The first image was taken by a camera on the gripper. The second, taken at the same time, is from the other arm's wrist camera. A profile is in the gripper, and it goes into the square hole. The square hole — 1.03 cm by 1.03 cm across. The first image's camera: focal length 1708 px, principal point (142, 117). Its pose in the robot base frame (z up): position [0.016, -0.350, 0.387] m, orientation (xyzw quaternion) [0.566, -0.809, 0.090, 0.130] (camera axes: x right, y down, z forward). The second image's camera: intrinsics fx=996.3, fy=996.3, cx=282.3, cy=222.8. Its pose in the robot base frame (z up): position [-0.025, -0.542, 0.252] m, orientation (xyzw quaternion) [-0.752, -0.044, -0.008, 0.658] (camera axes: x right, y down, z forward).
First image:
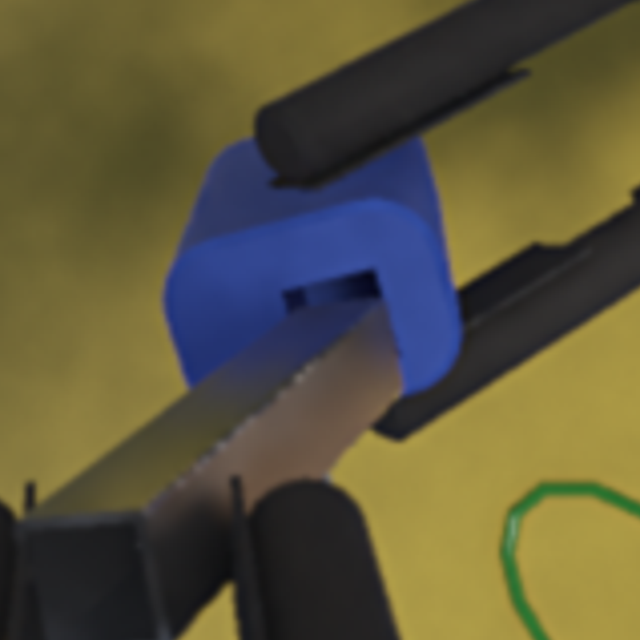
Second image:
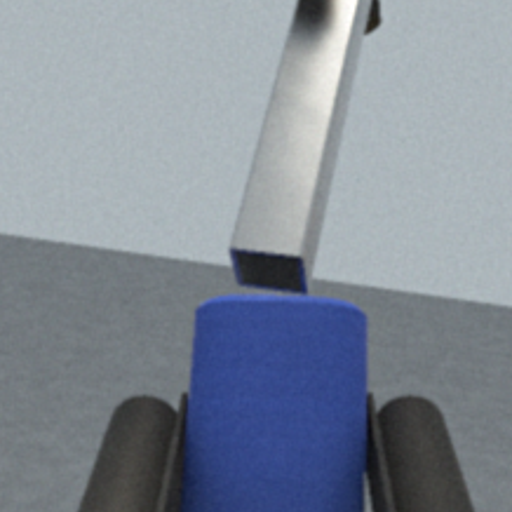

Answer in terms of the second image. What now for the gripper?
Swing the profile's tail end 9 deg to the left and 12 deg nearer to the camera, pivoting on its tip. Turn it 4 deg anticlockwise, as seen from its tail end. Shift the profile 1 mm to the right and 1 mm further from the camera. Then slide it straight in.
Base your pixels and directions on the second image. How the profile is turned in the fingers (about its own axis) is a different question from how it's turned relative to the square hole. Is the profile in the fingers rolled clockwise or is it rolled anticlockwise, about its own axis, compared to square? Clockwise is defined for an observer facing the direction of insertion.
anticlockwise
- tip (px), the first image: (348, 349)
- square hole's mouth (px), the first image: (341, 324)
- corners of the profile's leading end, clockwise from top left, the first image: (293, 308), (386, 296), (405, 392), (312, 402)
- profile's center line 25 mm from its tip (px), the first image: (274, 418)
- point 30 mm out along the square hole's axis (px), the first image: (336, 432)
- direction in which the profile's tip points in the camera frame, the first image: [0.38, -0.12, 0.92]
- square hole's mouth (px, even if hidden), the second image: (273, 318)
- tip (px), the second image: (269, 271)
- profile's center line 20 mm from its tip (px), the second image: (297, 153)
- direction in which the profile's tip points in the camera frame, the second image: [-0.20, 0.82, -0.53]
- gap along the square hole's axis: 6 mm
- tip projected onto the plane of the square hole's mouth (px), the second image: (266, 317)
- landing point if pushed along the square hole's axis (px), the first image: (349, 330)
